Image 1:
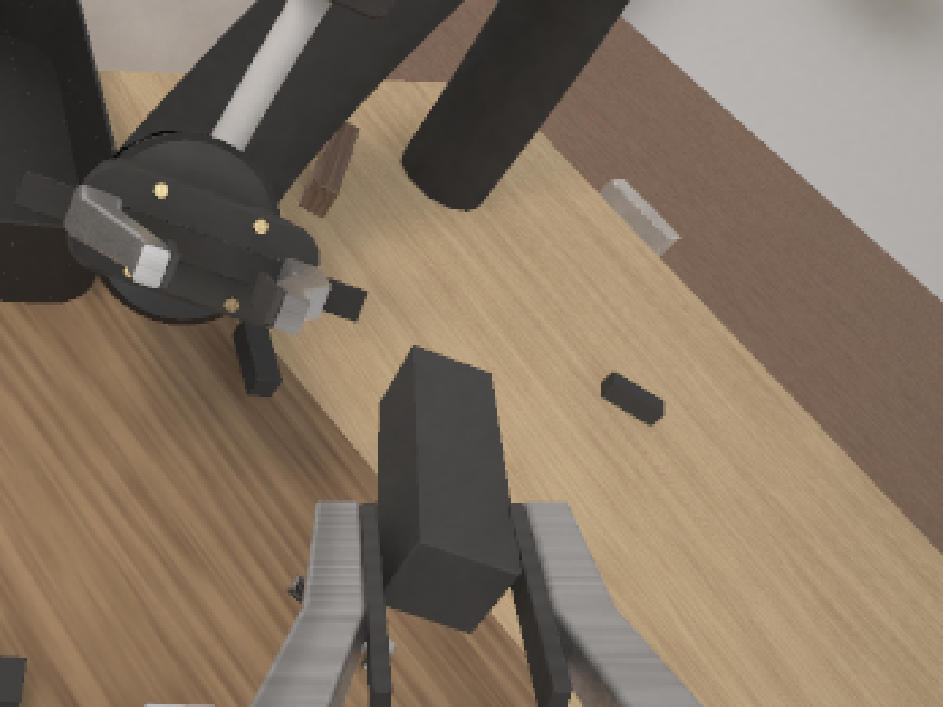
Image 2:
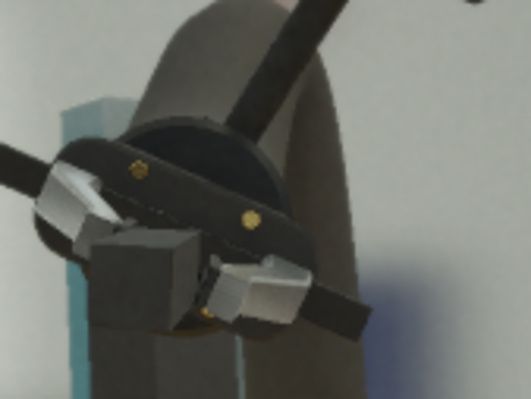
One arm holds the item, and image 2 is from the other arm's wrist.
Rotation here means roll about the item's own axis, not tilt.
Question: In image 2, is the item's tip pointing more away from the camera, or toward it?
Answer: toward

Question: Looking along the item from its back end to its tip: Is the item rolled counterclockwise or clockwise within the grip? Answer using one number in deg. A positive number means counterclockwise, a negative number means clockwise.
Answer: -21

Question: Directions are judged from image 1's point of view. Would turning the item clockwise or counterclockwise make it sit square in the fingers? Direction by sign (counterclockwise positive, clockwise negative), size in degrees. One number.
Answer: +21
